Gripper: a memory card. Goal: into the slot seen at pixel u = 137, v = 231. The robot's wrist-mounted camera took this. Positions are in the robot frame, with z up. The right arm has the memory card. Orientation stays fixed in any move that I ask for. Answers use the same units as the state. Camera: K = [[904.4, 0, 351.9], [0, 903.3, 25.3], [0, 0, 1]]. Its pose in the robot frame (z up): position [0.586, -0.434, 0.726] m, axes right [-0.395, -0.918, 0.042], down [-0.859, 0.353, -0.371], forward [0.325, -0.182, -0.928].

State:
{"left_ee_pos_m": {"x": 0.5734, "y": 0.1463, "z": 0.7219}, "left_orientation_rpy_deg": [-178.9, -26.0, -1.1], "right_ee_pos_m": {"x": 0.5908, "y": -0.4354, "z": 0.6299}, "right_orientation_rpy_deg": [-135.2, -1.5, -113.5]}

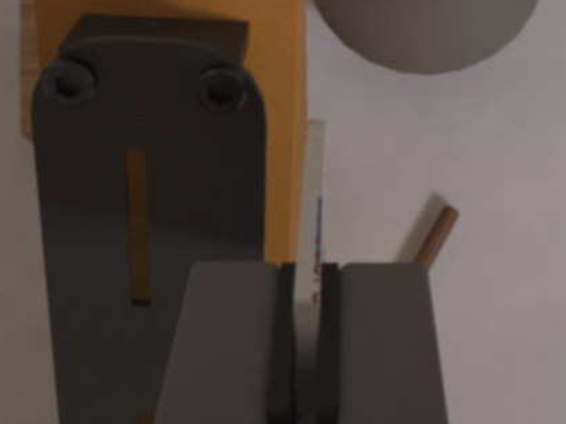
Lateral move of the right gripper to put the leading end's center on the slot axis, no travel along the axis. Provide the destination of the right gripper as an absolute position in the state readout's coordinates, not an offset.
{"x": 0.5950, "y": -0.4116, "z": 0.6237}
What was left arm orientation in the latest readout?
[-178.9, -26.0, -1.1]
